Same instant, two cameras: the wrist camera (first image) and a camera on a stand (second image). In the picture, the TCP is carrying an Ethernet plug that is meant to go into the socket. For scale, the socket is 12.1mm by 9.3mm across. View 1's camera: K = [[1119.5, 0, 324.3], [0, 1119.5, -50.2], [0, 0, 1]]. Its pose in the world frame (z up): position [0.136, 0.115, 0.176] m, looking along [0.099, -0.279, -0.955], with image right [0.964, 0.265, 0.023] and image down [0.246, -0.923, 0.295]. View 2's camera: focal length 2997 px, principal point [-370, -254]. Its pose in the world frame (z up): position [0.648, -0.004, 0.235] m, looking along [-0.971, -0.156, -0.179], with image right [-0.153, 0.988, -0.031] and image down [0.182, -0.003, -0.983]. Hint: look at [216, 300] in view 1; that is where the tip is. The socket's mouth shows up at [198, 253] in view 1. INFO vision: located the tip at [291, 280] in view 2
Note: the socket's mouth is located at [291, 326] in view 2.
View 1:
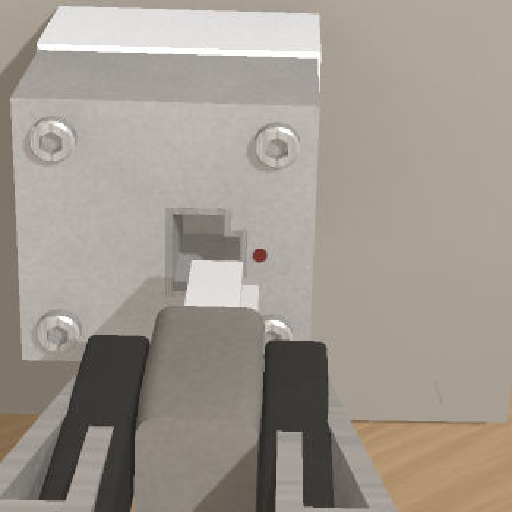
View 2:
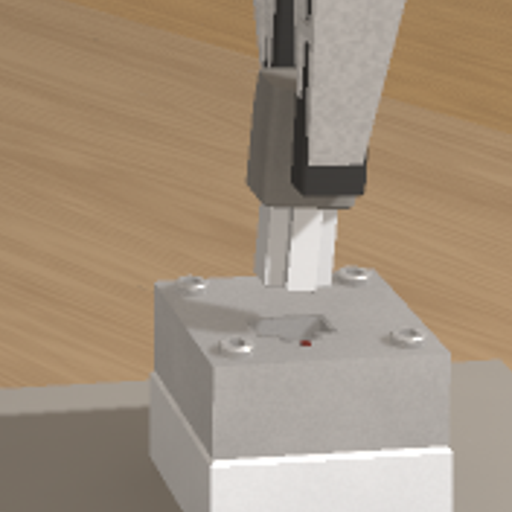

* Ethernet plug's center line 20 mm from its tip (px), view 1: [205, 393]
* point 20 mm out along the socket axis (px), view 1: [184, 344]
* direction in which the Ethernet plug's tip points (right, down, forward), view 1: [-0.04, -0.22, 0.98]
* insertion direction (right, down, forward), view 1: [-0.02, -0.29, 0.96]
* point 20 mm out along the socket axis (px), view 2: [292, 215]
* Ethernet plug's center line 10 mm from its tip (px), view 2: [297, 224]
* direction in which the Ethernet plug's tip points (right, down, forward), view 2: [-0.05, 0.98, 0.18]
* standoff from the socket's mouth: 10 mm
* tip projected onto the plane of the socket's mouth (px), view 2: [291, 333]
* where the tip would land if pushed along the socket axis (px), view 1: [221, 259]
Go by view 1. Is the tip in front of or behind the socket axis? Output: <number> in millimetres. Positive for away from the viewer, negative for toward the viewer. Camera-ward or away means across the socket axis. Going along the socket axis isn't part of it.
+1
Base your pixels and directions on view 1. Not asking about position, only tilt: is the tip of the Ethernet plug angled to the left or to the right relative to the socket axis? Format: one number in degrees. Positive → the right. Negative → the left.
0
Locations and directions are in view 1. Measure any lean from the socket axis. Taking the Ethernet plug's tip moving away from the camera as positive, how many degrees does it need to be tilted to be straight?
-5°
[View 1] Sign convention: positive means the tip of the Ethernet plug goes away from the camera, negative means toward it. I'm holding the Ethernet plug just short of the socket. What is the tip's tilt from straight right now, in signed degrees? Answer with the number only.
5
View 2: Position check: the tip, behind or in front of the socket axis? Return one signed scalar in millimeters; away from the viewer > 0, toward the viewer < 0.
-3
